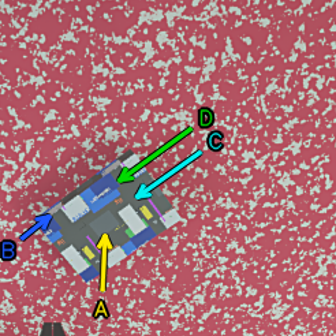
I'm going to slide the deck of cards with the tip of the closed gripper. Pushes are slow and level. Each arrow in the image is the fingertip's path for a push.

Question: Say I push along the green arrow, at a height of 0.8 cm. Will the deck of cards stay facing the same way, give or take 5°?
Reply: No.
